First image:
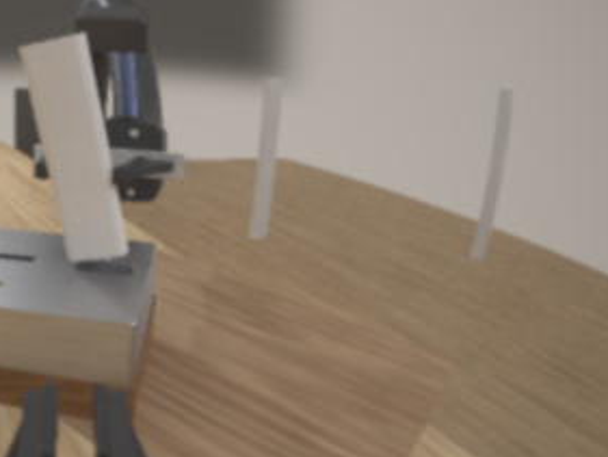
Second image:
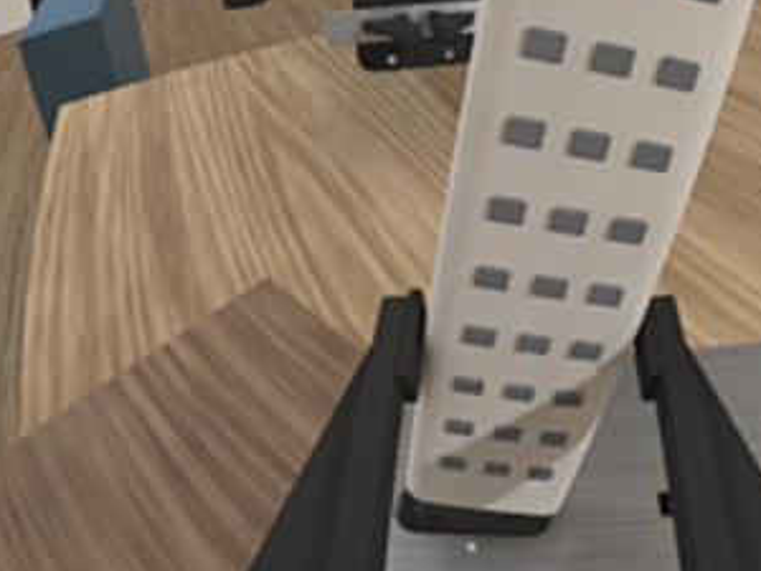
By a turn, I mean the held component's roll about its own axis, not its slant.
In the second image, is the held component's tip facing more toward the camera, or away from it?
away
